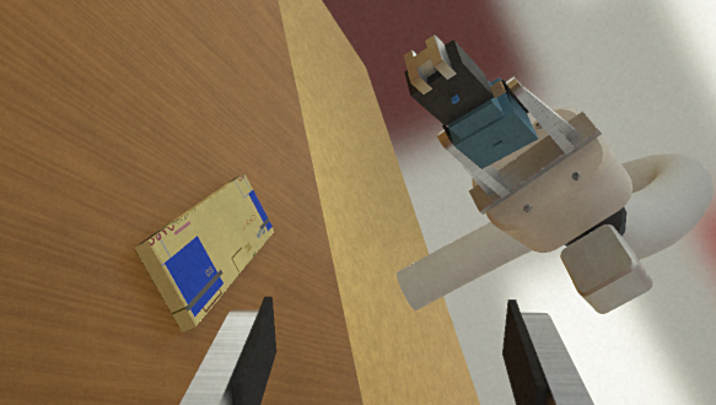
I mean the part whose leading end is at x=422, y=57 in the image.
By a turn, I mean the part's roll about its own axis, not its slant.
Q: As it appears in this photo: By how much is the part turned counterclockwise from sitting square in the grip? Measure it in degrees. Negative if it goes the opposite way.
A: -9
